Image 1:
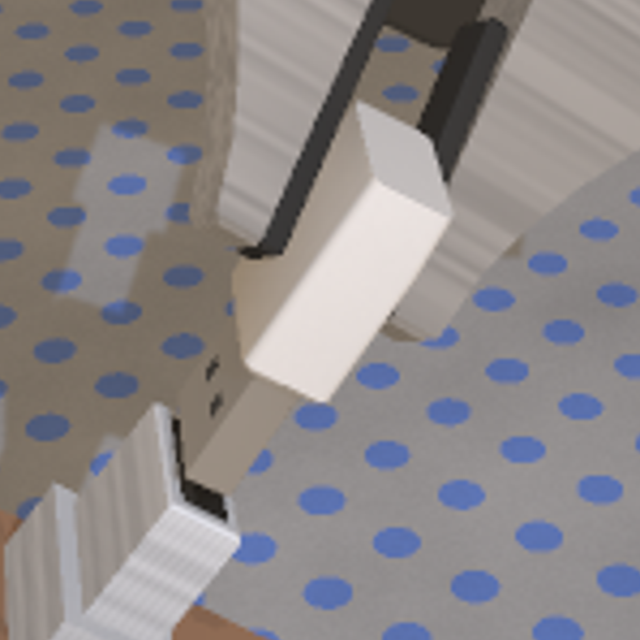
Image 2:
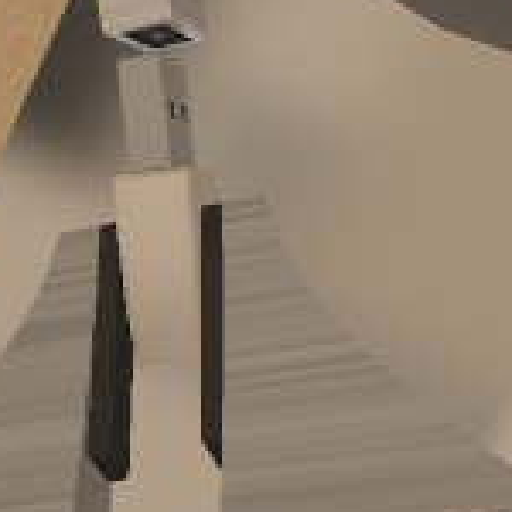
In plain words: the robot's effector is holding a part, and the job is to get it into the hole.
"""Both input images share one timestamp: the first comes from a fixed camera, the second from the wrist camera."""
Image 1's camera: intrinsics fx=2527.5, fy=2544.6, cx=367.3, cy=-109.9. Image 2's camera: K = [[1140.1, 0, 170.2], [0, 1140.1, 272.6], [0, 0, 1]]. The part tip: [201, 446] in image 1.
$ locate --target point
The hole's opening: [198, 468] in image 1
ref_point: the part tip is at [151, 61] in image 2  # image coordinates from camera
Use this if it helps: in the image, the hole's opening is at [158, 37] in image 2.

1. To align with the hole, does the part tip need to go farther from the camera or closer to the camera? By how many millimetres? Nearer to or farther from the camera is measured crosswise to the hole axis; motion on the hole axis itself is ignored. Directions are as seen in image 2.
0.9 mm closer

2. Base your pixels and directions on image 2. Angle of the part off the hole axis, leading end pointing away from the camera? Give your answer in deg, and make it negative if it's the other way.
-2

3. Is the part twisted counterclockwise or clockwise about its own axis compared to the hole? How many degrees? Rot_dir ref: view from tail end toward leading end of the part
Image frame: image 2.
2 deg clockwise
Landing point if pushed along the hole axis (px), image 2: [148, 40]
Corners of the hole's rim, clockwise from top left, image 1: [169, 415], [213, 437], [228, 524], [182, 500]
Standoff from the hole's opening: 2.3 mm
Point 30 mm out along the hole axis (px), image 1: [404, 208]
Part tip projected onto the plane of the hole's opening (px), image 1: [186, 465]

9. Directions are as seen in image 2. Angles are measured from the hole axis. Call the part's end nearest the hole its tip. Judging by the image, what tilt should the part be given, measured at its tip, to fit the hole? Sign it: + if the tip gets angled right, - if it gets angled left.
-3°

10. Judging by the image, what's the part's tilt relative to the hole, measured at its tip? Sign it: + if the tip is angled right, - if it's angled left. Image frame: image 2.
3°

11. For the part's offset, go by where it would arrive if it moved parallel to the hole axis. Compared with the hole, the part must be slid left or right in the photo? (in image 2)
Right

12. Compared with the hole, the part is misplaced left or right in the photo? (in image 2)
Left
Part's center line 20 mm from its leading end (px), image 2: [173, 245]
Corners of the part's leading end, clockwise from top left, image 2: [116, 58], [158, 52], [184, 64], [146, 70]
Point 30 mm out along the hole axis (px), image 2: [206, 312]

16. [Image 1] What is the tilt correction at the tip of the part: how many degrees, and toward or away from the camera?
2° toward the camera

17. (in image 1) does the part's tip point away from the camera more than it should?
yes
